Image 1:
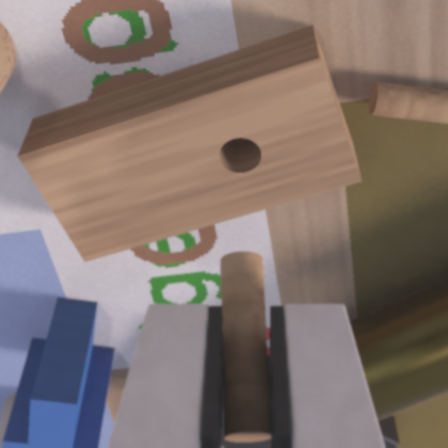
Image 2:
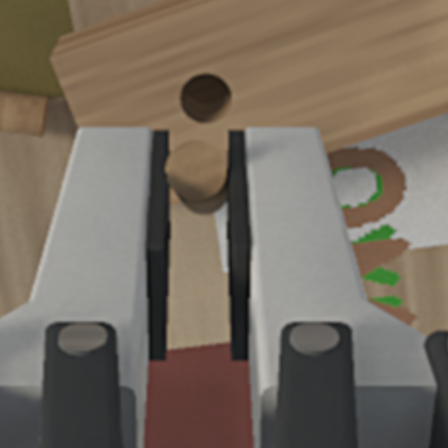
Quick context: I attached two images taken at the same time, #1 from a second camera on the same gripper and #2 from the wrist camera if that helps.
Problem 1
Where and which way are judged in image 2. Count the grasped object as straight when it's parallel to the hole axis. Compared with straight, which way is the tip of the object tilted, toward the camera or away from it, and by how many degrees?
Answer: Away from the camera, 25°
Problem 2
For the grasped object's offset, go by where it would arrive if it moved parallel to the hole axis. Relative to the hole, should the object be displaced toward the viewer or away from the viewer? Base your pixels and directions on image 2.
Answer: Toward the viewer
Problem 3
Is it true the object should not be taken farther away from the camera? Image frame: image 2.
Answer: Yes
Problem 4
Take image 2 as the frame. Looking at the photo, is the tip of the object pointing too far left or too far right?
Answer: It's pointing too far right.
